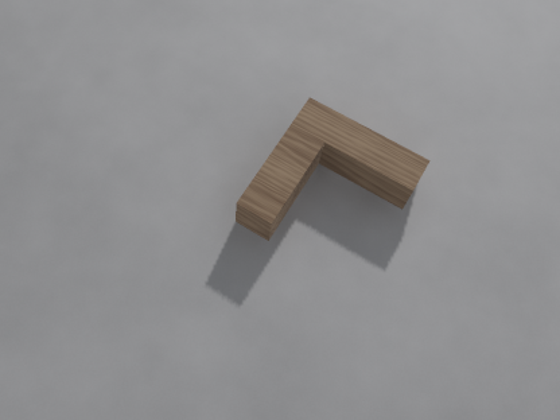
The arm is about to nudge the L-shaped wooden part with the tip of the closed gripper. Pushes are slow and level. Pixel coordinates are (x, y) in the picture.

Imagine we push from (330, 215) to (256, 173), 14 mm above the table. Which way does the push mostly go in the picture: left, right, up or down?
left

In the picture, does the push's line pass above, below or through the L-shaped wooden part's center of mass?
Below it

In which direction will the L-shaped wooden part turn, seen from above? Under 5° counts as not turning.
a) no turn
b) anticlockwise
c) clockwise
c
